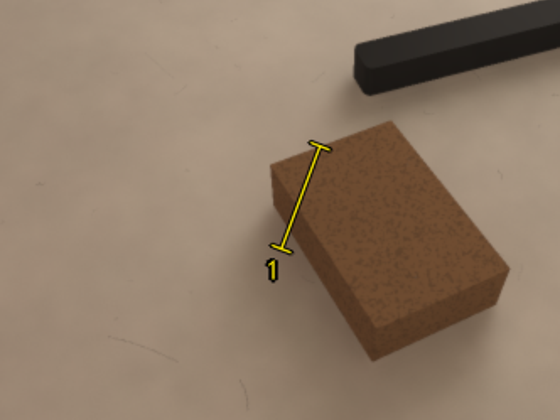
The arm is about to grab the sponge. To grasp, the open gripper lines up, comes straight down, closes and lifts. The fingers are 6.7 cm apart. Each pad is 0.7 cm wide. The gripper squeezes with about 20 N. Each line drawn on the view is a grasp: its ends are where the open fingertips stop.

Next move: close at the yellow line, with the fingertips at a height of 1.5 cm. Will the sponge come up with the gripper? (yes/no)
no
